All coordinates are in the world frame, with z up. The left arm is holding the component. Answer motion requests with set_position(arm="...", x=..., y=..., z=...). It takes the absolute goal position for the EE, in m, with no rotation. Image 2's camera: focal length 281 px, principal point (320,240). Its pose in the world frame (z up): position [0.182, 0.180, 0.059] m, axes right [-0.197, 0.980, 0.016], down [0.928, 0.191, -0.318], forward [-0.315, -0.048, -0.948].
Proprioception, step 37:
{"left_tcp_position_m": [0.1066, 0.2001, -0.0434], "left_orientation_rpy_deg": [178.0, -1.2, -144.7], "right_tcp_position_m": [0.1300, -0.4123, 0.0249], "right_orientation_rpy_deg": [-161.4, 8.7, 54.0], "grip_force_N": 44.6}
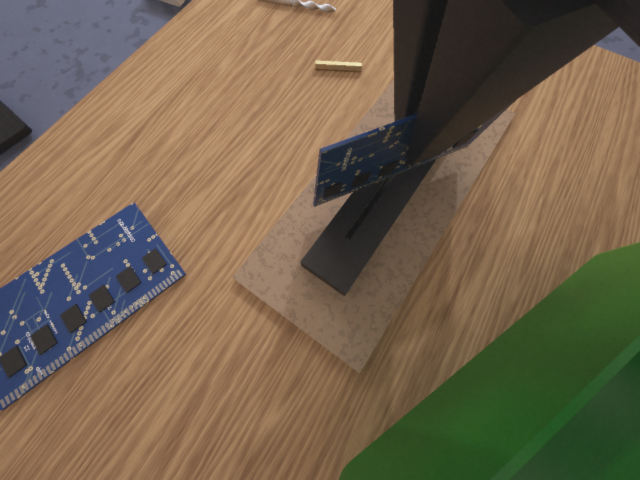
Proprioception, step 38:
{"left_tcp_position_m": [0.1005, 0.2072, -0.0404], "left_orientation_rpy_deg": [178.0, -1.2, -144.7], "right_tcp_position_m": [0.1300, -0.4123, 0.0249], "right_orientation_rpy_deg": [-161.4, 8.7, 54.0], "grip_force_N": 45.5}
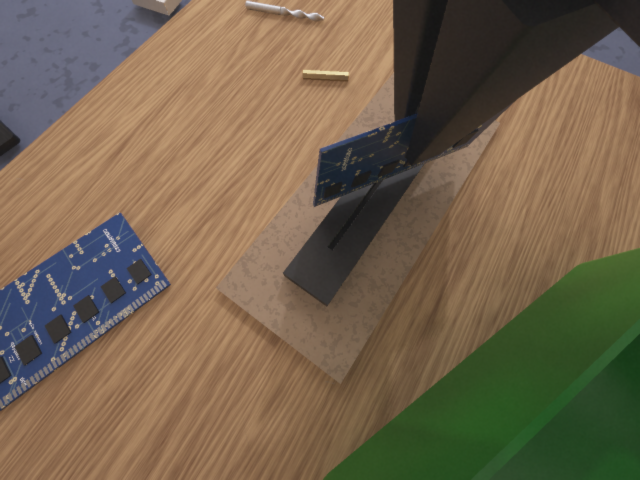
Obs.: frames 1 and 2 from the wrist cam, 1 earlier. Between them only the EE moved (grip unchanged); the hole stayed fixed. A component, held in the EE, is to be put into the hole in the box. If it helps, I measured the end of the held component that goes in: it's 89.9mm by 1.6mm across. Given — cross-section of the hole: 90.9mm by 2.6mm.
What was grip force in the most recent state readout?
45.5 N

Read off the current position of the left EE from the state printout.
[0.1005, 0.2072, -0.0404]
